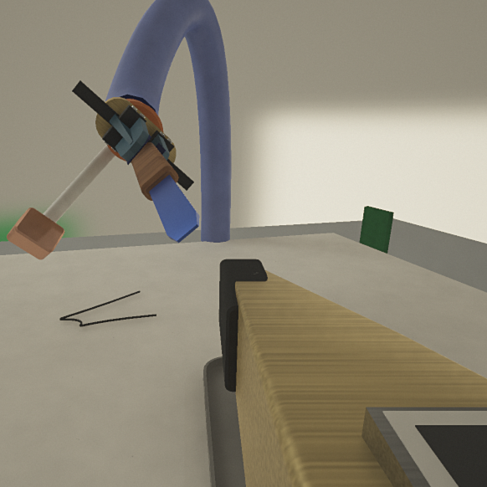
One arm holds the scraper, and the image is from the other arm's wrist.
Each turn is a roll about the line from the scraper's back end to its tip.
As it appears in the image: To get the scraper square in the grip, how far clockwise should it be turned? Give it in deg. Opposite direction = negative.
-9.2
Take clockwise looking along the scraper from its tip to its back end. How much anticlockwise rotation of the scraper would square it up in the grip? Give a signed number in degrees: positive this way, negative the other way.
9.2
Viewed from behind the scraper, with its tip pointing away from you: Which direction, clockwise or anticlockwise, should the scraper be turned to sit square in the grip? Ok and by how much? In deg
Clockwise, 9.2 deg
